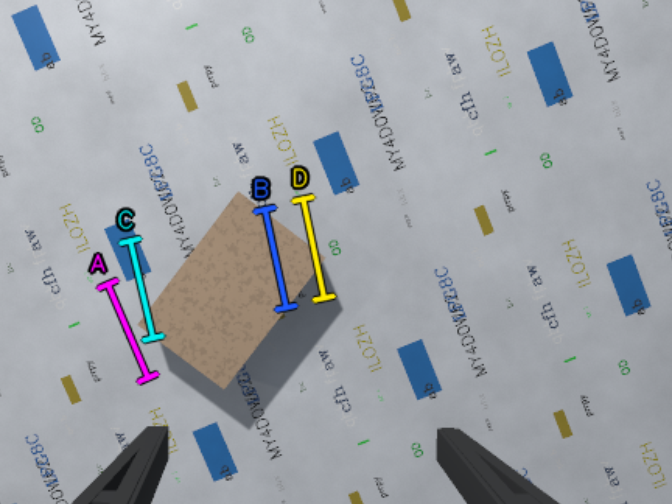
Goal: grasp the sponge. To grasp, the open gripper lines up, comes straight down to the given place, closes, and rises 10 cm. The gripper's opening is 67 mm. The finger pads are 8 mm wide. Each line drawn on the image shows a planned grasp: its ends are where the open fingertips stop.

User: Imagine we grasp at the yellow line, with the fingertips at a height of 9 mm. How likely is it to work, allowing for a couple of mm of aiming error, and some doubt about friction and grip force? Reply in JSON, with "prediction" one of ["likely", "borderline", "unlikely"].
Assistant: {"prediction": "unlikely"}
